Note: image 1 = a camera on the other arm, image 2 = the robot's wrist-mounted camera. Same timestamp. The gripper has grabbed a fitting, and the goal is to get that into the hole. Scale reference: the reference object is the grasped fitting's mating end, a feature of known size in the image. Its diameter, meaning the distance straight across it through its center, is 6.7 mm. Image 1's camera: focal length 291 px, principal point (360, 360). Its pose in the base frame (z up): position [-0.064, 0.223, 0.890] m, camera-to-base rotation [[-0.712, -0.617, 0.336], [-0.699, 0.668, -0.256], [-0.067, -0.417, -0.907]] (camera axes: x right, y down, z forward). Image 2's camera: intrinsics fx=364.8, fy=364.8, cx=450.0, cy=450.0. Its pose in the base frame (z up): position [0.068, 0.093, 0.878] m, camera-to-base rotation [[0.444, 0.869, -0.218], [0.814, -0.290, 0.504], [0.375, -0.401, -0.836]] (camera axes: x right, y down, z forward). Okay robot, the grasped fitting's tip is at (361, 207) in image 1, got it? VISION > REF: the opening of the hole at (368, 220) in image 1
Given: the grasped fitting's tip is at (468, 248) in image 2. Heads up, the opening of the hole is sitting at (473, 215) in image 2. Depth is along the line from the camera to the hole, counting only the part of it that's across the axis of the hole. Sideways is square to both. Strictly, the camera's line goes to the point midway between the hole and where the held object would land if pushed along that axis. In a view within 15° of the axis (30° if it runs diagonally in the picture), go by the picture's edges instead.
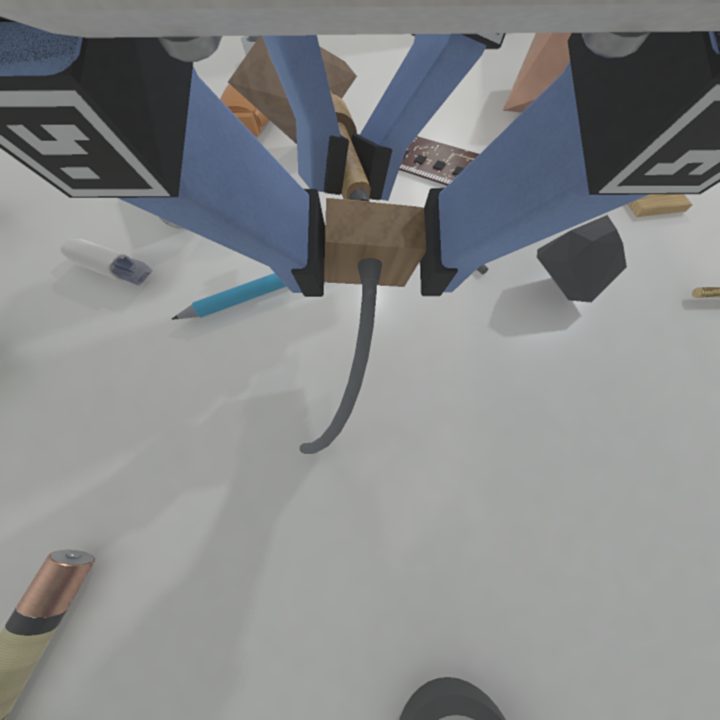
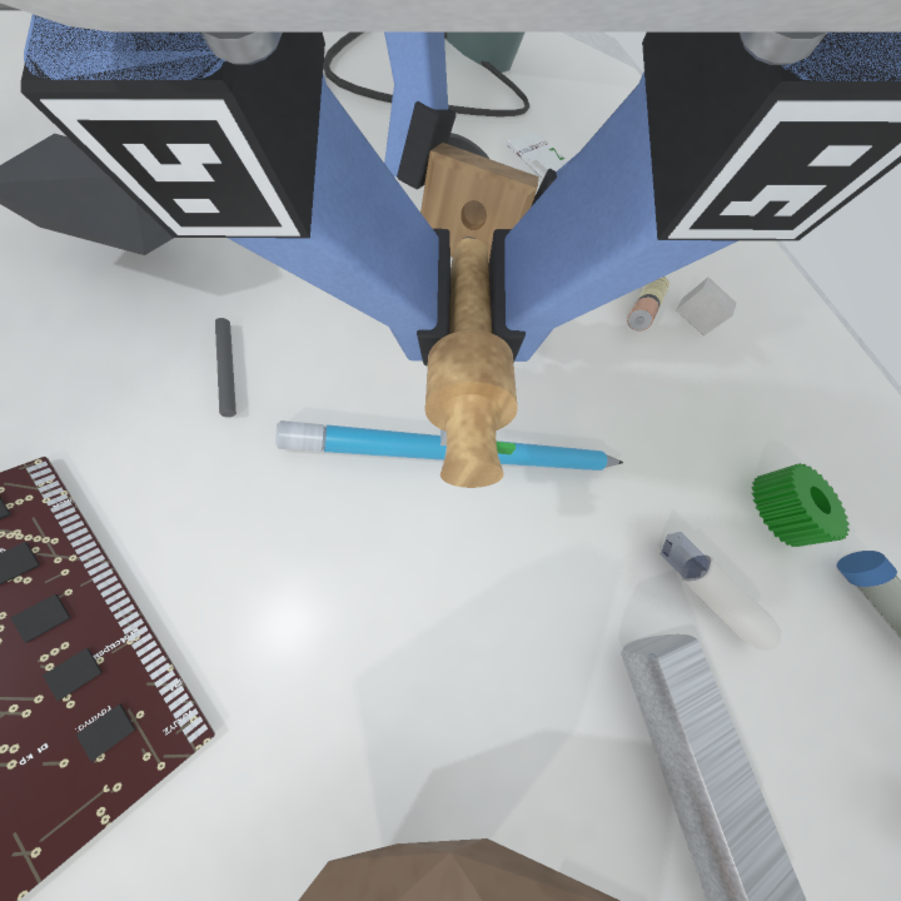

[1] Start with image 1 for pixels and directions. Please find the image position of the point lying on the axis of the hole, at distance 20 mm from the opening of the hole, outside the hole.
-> (367, 169)
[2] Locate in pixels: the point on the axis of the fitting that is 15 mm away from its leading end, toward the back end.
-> (350, 179)
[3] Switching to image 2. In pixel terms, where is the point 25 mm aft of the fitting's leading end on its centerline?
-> (469, 314)
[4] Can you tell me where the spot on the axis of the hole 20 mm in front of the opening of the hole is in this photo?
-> (460, 240)
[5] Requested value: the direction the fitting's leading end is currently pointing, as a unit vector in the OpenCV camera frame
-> [0.02, -0.88, 0.48]
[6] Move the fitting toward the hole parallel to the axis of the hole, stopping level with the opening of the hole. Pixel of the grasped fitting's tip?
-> (473, 237)
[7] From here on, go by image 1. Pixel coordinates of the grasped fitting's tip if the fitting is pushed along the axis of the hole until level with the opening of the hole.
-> (361, 230)
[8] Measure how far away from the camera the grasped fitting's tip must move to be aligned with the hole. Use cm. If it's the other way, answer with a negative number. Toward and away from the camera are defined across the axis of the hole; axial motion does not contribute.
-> -0.5
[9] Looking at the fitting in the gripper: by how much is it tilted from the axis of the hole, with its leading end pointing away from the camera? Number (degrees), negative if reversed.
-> -9.7
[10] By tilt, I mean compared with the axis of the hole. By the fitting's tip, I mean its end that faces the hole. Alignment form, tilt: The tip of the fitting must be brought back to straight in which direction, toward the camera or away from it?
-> The tip must be brought back 9.7° away from the camera.
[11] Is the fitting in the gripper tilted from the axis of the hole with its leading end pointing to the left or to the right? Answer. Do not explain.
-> Right
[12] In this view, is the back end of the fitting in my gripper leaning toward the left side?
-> Yes
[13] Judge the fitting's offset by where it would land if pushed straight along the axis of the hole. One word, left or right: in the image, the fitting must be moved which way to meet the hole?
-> right
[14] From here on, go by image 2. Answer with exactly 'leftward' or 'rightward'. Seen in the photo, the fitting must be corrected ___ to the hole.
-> leftward
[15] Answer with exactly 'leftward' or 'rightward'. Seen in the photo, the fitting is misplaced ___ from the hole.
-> rightward
